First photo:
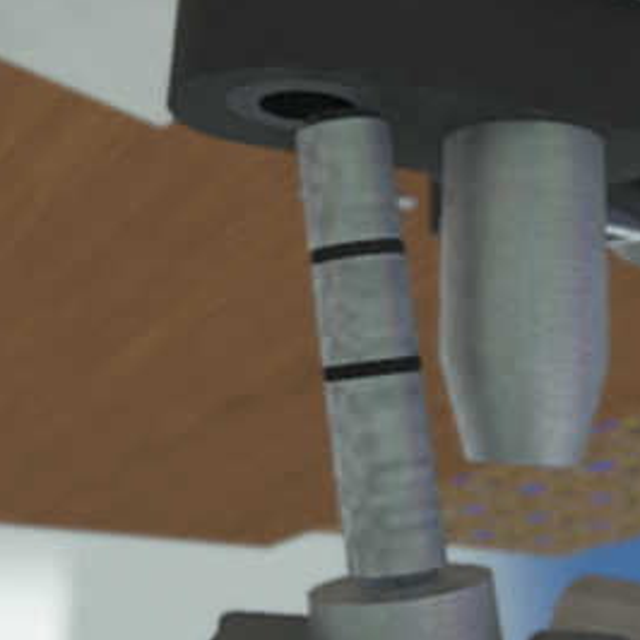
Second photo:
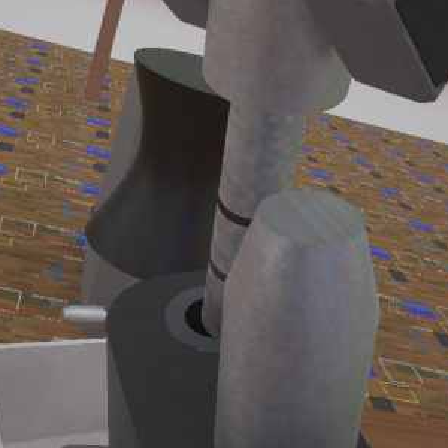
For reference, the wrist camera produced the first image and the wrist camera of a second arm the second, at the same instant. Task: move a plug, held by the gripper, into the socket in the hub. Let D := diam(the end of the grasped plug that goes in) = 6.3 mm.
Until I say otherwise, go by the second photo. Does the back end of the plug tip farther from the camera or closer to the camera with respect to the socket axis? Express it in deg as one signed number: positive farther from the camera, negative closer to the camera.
-10

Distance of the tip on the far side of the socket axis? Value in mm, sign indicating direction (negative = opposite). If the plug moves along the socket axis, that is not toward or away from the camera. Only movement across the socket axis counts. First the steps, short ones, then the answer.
The second photo: tip at (230, 324), socket at (216, 317)
The first photo: tip at (340, 116), socket at (307, 106)
Let g be the gap along the axis, d the offset away from the second photo's camera, and s the offset to the right in the second photo
s ≈ 1.6 mm
In the second photo it looks -0.7 mm out along the axis: 0.78 g + 0.63 d - 0.01 s = -0.7
In the first photo it looks 0.5 mm out along the axis: 0.95 g - 0.21 d - 0.23 s = 0.5
Solving: g = 0.5 mm, d = -1.7 mm
=> -1.7

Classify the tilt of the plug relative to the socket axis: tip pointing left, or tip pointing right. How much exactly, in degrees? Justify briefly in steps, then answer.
Tip at (230, 324)
30 mm back along its center line: (274, 75)
If it were straight, that would be at (250, 48)
The difference has a component of 24.3 px right
At about 12.07 px/mm, that's 24.3 / 12.07 = 2.0 mm
Its back end leans asin(2.0 / 30) = 4° that way, so its tip points left
=> left, 4°

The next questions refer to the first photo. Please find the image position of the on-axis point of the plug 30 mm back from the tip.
(399, 582)

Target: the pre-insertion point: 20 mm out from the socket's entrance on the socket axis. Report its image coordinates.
(287, 406)

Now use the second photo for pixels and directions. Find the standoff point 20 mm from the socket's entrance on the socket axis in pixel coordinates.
(226, 148)

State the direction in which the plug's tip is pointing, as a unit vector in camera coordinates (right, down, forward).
[-0.07, 0.83, 0.56]

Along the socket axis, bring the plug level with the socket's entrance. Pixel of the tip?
(230, 329)

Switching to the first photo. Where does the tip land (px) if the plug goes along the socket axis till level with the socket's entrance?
(340, 108)

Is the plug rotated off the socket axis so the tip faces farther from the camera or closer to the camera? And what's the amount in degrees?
closer, 4°
